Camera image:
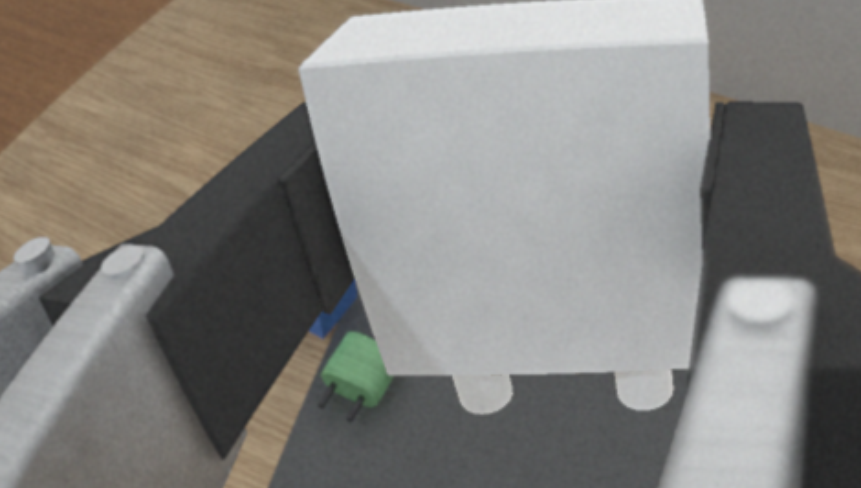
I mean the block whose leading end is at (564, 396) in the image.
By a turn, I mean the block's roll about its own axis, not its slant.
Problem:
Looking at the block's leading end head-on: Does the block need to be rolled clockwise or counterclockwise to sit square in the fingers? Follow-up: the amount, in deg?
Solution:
Counterclockwise, 7°

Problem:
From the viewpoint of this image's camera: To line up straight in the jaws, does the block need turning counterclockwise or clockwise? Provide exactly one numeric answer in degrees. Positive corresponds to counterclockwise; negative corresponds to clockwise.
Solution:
-7

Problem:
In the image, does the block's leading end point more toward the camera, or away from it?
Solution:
Away

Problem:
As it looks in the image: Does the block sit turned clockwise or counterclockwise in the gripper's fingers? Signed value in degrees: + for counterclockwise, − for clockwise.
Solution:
7
